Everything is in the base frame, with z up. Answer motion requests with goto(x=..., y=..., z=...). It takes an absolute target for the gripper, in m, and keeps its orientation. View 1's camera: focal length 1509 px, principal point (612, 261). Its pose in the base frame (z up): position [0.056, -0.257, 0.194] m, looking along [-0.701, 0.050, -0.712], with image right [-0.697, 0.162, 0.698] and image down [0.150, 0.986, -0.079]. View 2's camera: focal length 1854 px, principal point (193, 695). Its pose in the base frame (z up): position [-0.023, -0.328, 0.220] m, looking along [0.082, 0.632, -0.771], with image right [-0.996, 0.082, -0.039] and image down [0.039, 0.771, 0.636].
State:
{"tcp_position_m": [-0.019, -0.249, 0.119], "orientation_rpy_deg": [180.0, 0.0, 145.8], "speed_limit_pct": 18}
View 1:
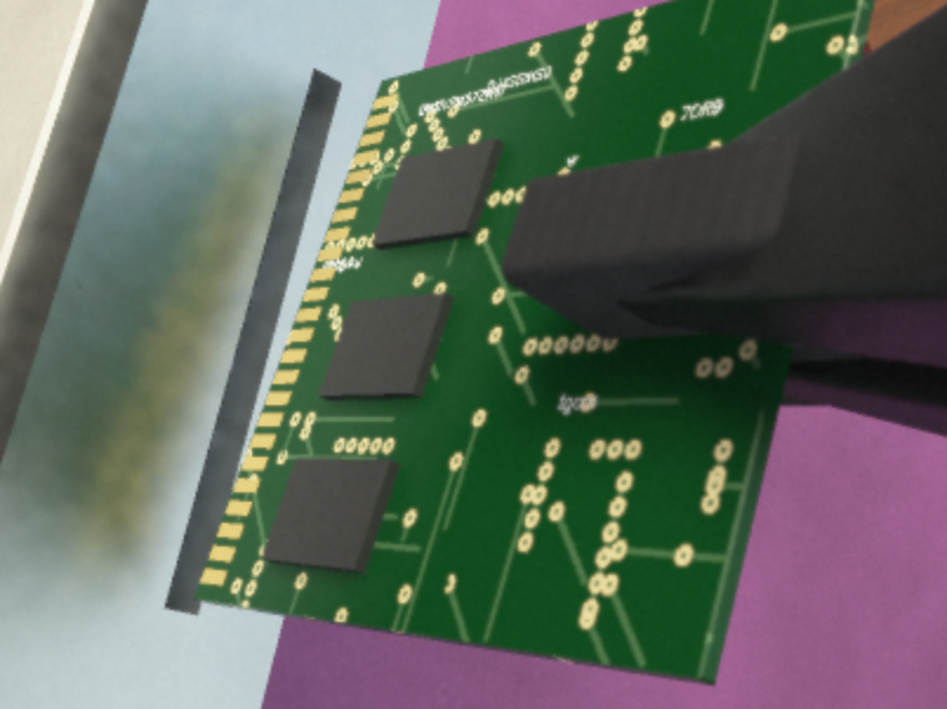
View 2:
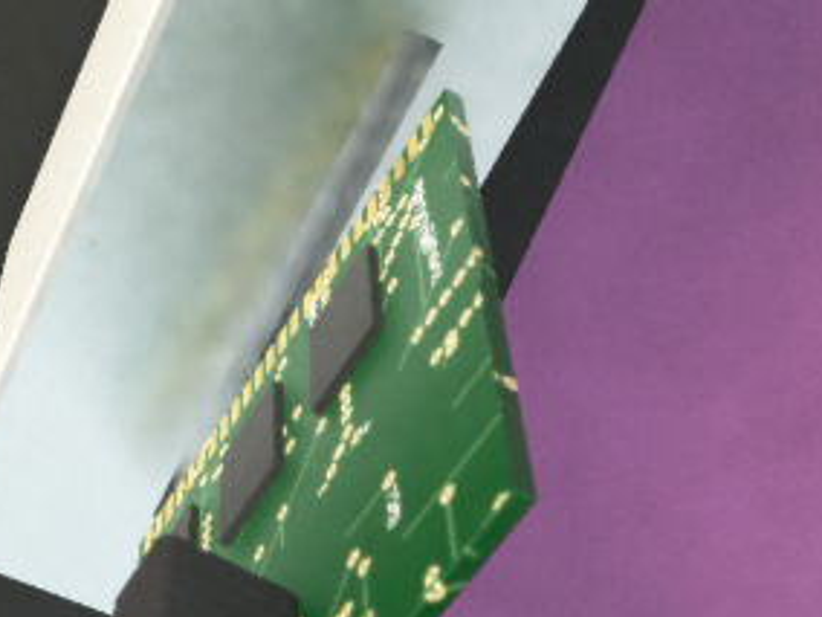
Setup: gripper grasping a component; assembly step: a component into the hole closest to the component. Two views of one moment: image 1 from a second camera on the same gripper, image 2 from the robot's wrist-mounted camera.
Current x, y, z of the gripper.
[-0.019, -0.249, 0.119]

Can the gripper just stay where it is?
goto(x=-0.019, y=-0.249, z=0.119)
